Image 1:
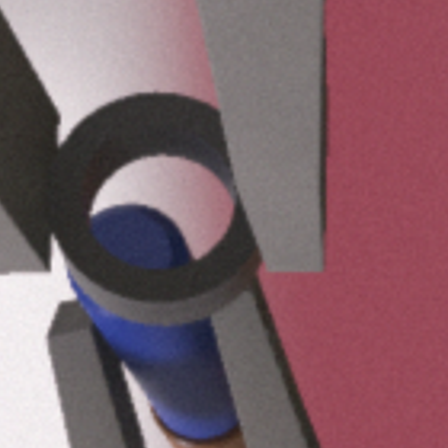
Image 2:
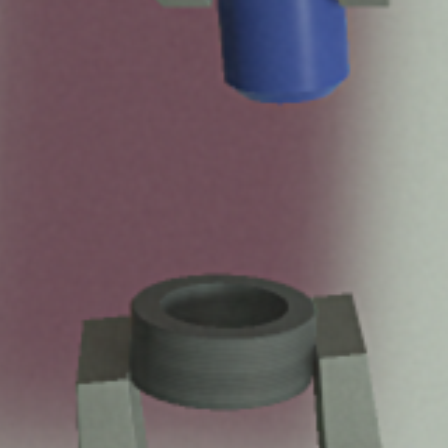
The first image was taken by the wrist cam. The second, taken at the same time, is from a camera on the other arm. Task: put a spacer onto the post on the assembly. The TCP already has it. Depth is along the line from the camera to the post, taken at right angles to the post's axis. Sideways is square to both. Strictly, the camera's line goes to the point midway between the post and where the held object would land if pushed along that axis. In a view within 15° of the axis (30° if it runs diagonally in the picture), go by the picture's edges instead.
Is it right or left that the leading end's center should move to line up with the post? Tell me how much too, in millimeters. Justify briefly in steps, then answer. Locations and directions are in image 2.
Leading end at (225, 304), post at (288, 89)
Gap along the axis ≈ 26.9 mm
Pushed straight on, it lands at (206, 111)
Its miss has a component of 83.6 px left
Scale that way ≈ 8.02 px/mm
Offset = 83.6 / 8.02 = 10.4 mm
So: 10.4 mm right

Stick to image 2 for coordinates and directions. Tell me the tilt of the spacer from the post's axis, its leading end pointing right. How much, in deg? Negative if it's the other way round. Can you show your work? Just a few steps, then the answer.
Leading end at (225, 304)
10 mm back along its center line: (221, 374)
If it were straight, that would be at (231, 372)
The difference has a component of 9.8 px left
At about 7.7 px/mm, that's 9.8 / 7.7 = 1.3 mm
Its rear end leans asin(1.3 / 10) = 7° that way, so its leading end points right
So: 7

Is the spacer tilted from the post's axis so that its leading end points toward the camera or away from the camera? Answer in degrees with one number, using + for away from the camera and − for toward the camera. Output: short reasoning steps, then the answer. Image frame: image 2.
Leading end at (225, 304)
10 mm back along its center line: (221, 374)
If it were straight, that would be at (231, 372)
The difference has a component of 2.2 px toward the camera
At about 3.42 px/mm, that's 2.2 / 3.42 = 0.6 mm
Its rear end leans asin(0.6 / 10) = 3° that way, so its leading end points away from the camera
So: 3

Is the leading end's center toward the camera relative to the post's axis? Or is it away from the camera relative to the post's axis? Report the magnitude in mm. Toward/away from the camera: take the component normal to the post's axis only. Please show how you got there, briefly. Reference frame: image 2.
Image 2: leading end at (225, 304), post at (288, 89)
Image 1: leading end at (164, 224), post at (124, 255)
Let g be the gap along the axis, d the offset away from image 2's camera, and s the offset to the right in image 2
s ≈ -10.4 mm
In image 2 it looks 27.8 mm out along the axis: 0.95 g - 0.3 d - 0.01 s = 27.8
In image 1 it looks 0.9 mm out along the axis: 0.41 g + 0.79 d + 0.45 s = 0.9
Solving: g = 27.0 mm, d = -6.9 mm
So: 6.9 mm toward
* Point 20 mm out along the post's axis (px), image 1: (88, 194)
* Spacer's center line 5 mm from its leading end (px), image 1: (161, 210)
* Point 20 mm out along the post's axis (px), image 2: (299, 230)
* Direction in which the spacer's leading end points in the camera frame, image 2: [0.11, -0.95, -0.30]
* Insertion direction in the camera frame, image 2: [0.00, -0.92, -0.38]
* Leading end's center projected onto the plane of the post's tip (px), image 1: (203, 303)

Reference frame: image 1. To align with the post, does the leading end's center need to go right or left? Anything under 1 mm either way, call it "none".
Left

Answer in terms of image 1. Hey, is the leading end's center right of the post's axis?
Yes
